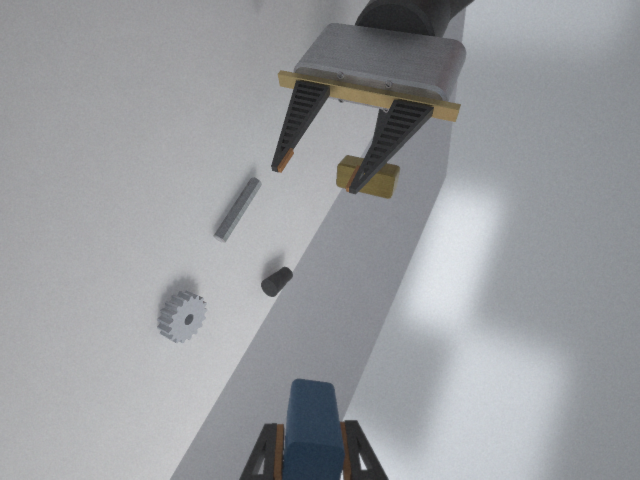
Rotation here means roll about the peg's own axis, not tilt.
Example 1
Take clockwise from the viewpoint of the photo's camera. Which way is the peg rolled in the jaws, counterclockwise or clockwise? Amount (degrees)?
11° clockwise
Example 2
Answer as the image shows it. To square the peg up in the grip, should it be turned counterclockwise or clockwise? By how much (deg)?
11° counterclockwise
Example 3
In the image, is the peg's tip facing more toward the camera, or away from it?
away
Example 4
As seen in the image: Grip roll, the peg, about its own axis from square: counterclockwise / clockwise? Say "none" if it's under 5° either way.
clockwise
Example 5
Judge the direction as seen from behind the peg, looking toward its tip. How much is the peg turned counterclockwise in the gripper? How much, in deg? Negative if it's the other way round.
-11
